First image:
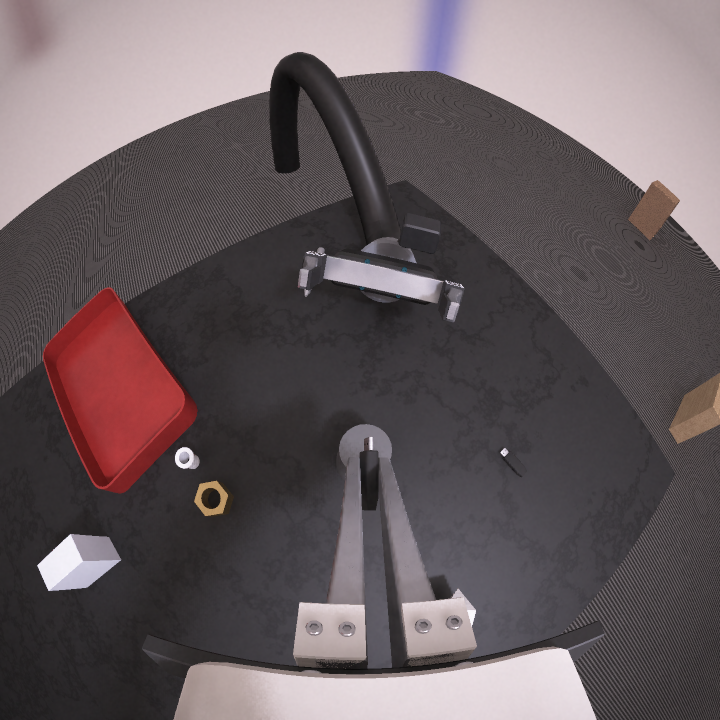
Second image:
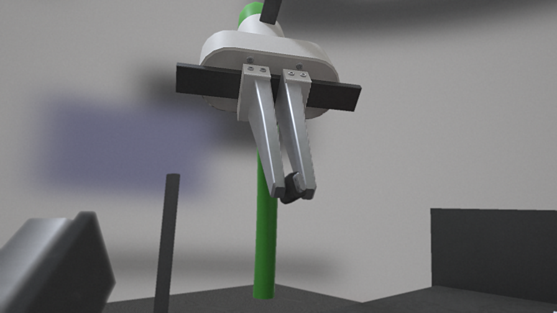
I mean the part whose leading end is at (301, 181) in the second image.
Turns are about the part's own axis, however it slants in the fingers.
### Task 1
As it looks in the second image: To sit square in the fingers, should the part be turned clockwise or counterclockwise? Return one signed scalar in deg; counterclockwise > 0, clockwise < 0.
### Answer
-19

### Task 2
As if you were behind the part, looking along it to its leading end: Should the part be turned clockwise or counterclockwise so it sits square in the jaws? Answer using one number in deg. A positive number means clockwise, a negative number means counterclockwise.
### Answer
-19

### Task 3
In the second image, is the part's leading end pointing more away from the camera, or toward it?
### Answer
Toward

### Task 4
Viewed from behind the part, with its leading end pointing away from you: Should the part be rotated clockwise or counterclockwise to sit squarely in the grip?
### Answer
Counterclockwise

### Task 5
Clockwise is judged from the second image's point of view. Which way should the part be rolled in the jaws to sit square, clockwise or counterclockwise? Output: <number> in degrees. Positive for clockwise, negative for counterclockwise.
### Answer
+19
